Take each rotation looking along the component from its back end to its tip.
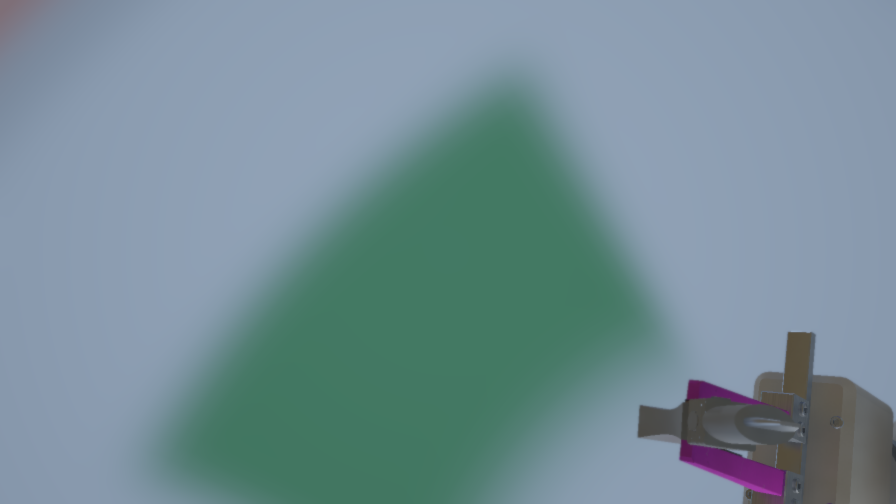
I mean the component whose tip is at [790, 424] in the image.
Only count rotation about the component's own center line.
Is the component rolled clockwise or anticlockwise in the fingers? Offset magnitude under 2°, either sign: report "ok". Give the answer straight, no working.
Clockwise
